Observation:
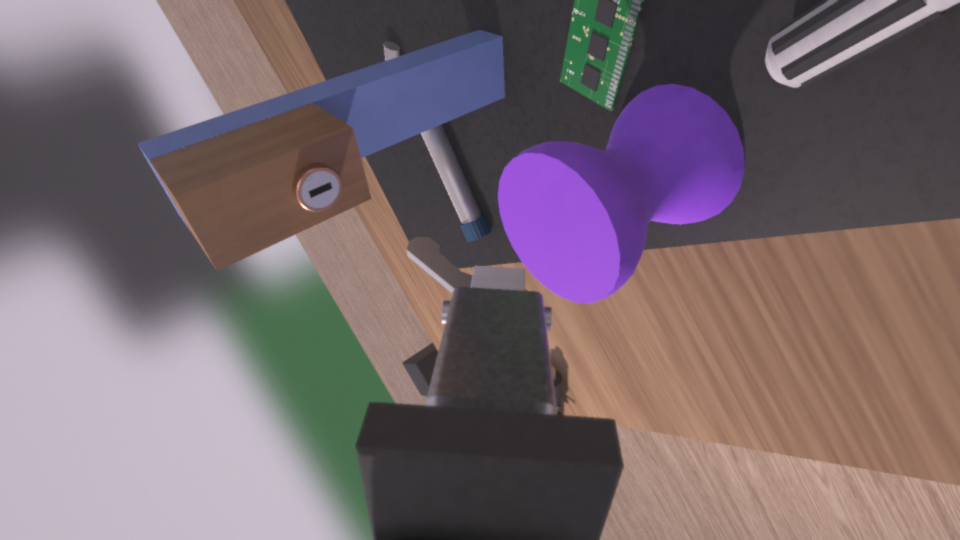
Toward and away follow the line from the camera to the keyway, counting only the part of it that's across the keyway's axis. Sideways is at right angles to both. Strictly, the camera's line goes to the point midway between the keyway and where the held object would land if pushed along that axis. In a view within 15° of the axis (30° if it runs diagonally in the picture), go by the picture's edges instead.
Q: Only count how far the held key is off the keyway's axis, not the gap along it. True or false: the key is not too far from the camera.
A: False

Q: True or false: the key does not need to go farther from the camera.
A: True

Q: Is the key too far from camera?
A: Yes

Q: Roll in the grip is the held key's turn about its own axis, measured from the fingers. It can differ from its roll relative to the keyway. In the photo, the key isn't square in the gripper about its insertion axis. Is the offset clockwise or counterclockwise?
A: Counterclockwise

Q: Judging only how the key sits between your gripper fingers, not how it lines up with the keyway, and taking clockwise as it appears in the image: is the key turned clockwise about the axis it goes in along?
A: No

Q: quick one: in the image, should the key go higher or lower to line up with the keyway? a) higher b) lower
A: b

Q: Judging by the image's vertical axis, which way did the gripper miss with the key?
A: Up

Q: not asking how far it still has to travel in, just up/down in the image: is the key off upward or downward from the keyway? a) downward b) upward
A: b
